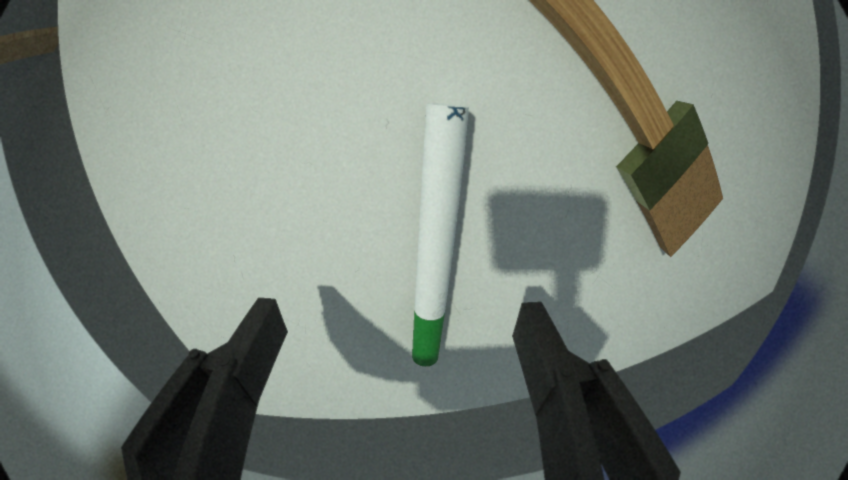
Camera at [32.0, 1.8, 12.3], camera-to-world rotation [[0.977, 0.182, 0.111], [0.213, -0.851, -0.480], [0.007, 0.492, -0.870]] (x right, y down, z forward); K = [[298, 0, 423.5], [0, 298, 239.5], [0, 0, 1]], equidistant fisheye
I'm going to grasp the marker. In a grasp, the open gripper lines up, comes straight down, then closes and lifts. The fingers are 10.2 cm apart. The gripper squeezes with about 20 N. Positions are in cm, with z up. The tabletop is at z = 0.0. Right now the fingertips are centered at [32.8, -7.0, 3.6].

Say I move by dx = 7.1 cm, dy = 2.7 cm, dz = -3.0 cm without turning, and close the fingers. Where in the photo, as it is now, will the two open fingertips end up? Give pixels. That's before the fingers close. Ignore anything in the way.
[450, 259] and [627, 257]

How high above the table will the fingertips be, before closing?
0.7 cm

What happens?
A finger hits the marker on the way in.

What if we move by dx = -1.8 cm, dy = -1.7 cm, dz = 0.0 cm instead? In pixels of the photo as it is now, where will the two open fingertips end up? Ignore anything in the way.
[253, 332] and [465, 343]

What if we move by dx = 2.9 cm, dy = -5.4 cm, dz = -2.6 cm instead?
[350, 357] and [513, 356]

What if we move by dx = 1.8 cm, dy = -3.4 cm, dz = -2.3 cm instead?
[331, 337] and [511, 338]

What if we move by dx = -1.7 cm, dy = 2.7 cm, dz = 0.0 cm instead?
[239, 259] and [502, 263]
